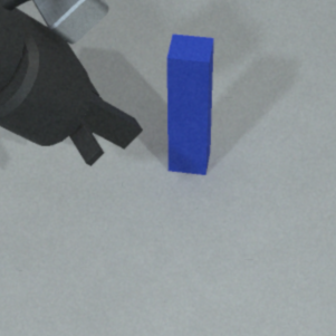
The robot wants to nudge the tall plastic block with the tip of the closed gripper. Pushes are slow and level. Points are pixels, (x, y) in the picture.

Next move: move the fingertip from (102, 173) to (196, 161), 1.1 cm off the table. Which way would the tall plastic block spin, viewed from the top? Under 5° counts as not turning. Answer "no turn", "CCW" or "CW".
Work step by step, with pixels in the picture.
In the picture, it goes mostly right.
The center of mass is at (189, 107). Projected to the push's height, it's at (189, 151).
The push's line passes below the center of mass.
Pushing right, below the center of mass, turns it counterclockwise.
Answer: CCW
